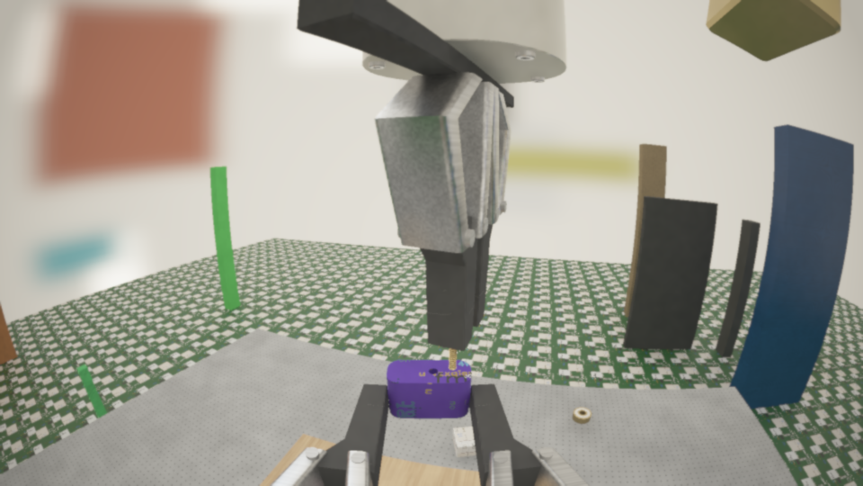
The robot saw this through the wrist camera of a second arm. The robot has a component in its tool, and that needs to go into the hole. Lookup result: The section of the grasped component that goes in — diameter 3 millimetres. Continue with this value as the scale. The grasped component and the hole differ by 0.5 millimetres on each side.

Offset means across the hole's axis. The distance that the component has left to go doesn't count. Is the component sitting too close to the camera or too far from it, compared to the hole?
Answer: Too close
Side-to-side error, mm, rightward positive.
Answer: 7.5 mm
